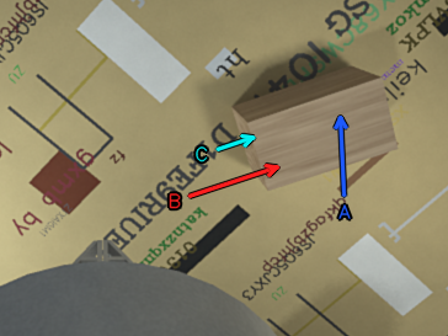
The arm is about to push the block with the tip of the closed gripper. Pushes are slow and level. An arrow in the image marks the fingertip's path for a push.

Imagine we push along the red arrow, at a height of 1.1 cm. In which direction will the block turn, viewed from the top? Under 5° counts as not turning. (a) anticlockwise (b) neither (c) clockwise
a
